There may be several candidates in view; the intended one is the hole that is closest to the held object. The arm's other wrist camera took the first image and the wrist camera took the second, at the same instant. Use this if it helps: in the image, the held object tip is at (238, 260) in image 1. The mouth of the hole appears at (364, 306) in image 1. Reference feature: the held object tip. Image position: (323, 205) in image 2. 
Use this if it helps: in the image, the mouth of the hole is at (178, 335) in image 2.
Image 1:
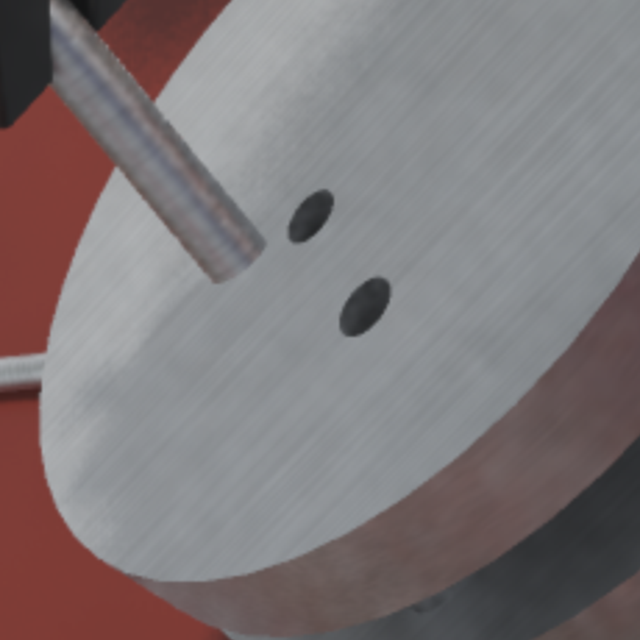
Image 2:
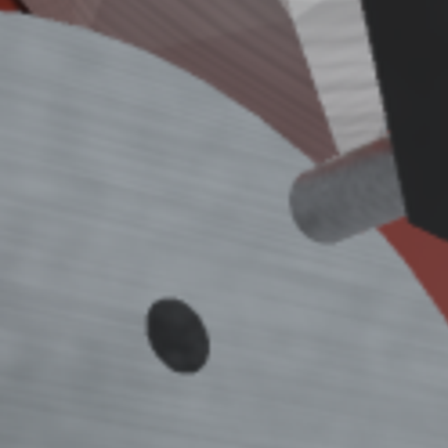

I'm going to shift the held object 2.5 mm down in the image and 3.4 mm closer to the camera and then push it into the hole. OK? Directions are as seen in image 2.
No. Tilt the held object's back end 4.1° up in the image and 16.5° farther from the camera, pivoting on its tip. Then make that move, and slide it straight in.
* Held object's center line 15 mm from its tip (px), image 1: (95, 86)
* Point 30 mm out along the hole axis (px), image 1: (31, 64)
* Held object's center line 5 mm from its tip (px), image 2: (370, 186)
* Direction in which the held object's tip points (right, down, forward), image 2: [-0.53, 0.20, 0.83]
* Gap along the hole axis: 11.6 mm
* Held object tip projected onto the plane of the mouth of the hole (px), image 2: (192, 279)
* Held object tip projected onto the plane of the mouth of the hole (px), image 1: (365, 351)

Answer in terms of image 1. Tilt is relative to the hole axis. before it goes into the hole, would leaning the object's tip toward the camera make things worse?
yes

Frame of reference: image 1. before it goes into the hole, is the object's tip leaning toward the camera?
yes

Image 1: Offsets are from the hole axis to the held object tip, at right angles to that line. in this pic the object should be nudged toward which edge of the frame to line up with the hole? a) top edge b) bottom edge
a
